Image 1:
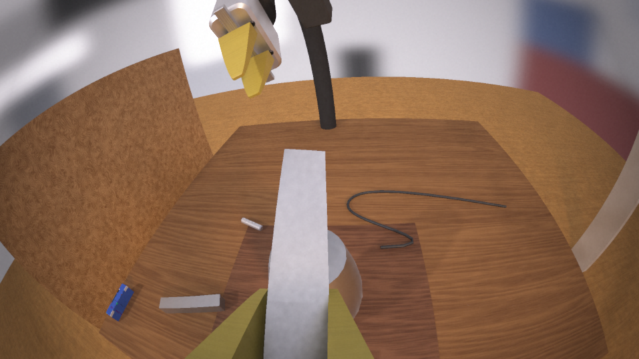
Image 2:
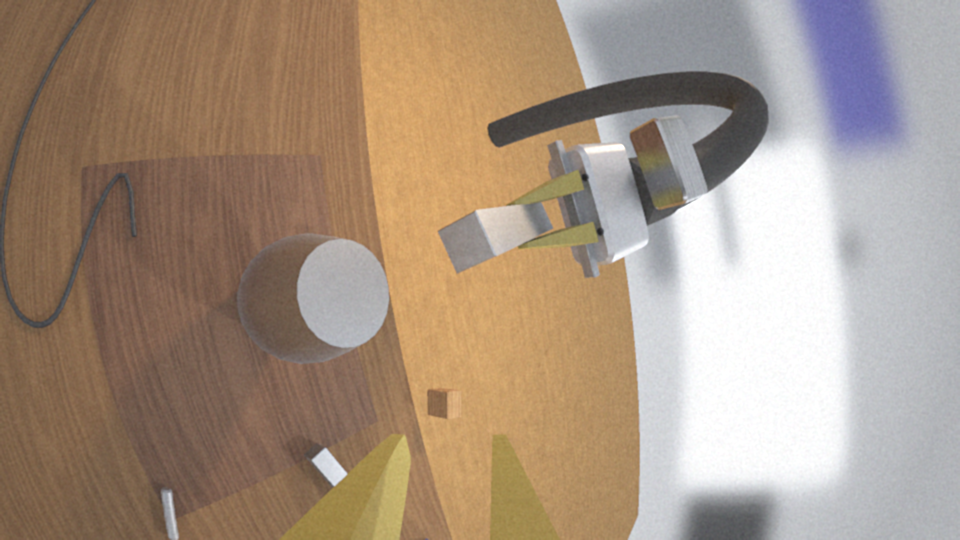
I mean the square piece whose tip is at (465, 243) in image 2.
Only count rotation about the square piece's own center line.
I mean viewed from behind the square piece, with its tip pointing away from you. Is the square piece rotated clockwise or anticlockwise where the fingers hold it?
clockwise

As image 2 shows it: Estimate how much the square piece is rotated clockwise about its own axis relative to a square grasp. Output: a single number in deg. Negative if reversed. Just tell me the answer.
-9

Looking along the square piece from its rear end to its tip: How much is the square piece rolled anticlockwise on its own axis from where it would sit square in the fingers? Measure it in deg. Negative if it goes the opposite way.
-9

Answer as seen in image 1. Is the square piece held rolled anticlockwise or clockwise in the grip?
clockwise
